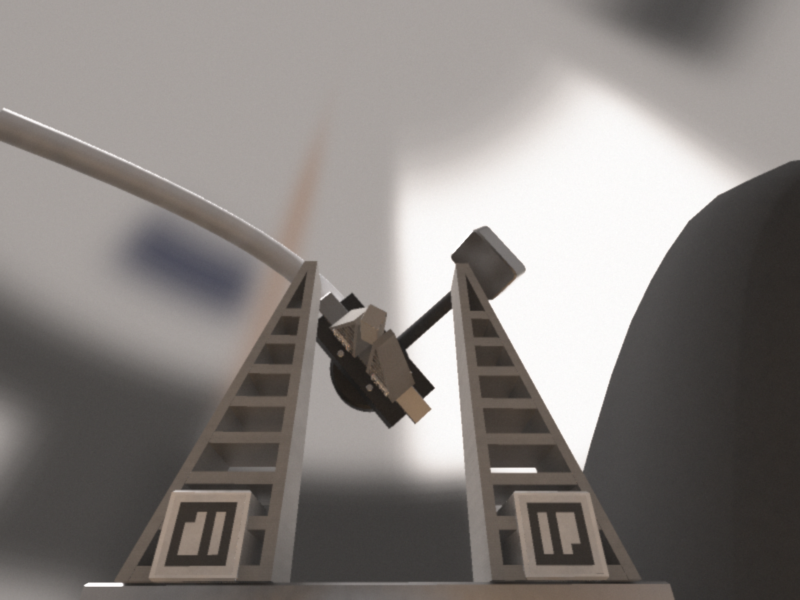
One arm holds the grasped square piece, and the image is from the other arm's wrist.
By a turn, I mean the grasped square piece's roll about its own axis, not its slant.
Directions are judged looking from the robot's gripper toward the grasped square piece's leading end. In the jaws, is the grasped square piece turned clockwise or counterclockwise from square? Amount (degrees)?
Clockwise, 21.0°
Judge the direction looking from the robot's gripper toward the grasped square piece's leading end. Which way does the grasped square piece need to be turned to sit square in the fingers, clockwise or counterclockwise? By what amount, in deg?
Counterclockwise, 21.0°
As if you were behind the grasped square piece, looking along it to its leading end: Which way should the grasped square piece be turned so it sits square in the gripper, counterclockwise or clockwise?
Counterclockwise
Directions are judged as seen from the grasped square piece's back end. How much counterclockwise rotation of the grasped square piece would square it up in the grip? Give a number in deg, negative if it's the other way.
+21.0
